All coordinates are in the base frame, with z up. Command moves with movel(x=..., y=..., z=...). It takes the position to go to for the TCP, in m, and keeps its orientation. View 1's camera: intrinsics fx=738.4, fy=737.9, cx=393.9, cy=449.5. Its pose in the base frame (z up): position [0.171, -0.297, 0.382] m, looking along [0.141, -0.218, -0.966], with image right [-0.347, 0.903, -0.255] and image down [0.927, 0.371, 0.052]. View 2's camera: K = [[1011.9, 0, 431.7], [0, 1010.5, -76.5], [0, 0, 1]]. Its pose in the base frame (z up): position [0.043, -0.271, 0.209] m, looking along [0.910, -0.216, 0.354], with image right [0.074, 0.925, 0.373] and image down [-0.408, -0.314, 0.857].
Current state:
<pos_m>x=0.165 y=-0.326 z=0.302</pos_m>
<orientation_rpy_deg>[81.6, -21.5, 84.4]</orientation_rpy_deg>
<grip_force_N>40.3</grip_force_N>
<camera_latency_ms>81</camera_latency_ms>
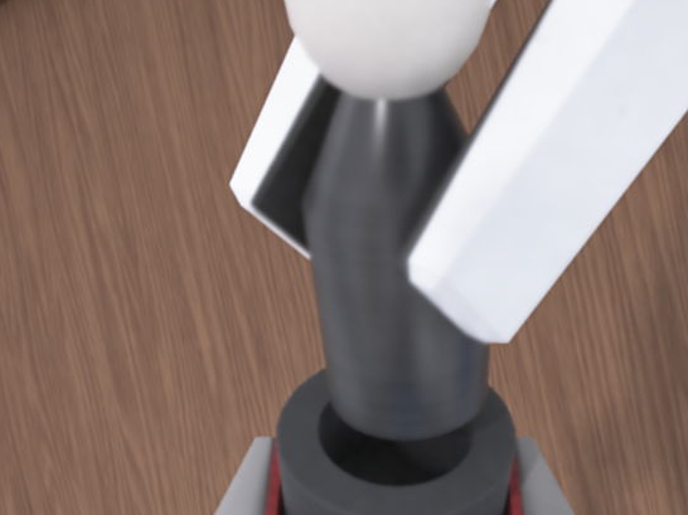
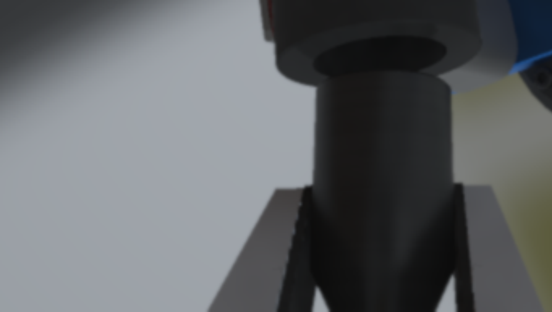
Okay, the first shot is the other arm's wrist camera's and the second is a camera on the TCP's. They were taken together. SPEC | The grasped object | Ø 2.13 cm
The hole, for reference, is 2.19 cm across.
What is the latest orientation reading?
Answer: [81.6, -21.5, 84.4]
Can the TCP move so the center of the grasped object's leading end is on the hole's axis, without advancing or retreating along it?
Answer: movel(x=0.166, y=-0.327, z=0.303)
